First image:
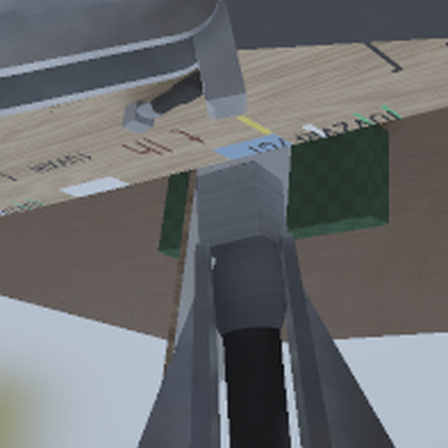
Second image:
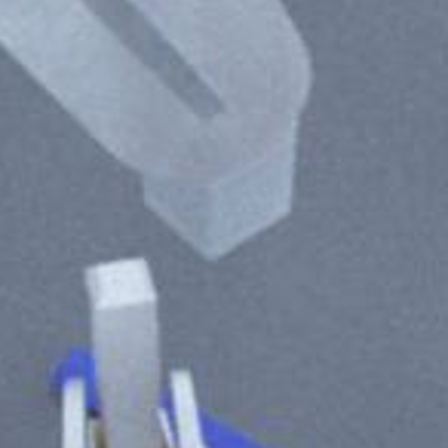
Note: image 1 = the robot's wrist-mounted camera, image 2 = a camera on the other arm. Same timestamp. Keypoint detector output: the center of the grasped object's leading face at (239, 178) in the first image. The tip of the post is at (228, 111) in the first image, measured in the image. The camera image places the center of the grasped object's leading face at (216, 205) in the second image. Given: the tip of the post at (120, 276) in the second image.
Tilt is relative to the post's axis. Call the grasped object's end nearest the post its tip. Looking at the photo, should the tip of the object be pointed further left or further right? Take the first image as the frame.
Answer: It should be pointed further left.
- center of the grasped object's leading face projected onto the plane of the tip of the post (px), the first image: (230, 138)
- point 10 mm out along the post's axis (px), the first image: (238, 160)
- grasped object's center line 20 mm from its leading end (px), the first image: (247, 281)
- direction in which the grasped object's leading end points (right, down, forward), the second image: [0.03, 0.76, 0.65]

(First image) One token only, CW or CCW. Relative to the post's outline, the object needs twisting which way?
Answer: CW

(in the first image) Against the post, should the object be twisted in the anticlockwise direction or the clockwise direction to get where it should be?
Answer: clockwise
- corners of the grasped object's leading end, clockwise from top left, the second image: (140, 200), (222, 154), (292, 211), (209, 263)

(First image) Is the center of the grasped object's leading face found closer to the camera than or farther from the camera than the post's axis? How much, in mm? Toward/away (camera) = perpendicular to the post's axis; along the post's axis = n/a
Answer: 12 mm farther

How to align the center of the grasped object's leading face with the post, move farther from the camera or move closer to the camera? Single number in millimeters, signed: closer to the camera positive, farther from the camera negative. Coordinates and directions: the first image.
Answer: 12

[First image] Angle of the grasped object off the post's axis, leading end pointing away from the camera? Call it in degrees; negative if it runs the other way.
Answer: 1

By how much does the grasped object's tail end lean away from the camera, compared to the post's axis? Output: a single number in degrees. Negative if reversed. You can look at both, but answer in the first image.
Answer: -1

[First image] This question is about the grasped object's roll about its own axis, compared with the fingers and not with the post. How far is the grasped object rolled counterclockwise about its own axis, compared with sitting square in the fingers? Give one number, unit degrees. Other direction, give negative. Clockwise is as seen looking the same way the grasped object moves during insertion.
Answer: 26
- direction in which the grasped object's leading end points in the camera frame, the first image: [-0.10, -0.84, 0.53]
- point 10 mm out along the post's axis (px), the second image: (116, 213)

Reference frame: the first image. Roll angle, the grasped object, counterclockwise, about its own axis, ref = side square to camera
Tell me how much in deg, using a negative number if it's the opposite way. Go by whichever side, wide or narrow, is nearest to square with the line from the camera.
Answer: 26
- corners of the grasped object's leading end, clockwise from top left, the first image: (193, 176), (254, 159), (283, 180), (225, 196)
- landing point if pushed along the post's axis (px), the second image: (216, 260)

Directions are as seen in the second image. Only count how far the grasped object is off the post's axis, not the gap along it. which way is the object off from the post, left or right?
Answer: right

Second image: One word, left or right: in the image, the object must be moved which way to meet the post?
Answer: left
